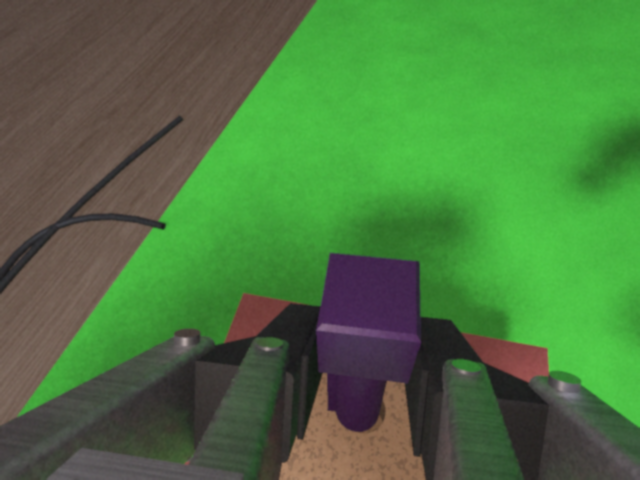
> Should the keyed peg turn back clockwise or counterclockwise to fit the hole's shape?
clockwise
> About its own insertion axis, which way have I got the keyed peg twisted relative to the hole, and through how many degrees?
Counterclockwise, through 6 degrees.
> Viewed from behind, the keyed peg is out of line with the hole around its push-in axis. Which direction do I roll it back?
Clockwise
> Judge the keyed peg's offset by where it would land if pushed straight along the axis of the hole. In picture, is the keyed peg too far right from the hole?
No
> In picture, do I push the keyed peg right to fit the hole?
Yes
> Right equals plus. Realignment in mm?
2 mm
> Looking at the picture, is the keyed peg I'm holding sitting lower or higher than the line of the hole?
lower
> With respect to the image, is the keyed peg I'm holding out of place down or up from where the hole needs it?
down
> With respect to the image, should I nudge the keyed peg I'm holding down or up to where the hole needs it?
up
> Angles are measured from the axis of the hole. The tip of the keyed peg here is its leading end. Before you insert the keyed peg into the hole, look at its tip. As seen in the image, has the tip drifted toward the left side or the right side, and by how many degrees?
The left side, 4 degrees
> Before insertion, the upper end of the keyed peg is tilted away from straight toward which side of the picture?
Right
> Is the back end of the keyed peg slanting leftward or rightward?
It slants rightward.
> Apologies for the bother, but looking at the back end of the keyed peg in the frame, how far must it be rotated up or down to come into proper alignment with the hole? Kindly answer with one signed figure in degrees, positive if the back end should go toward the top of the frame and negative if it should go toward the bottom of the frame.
-6°
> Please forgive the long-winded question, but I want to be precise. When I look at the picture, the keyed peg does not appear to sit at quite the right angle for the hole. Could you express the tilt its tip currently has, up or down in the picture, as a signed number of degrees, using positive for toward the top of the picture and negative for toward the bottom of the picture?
-6°
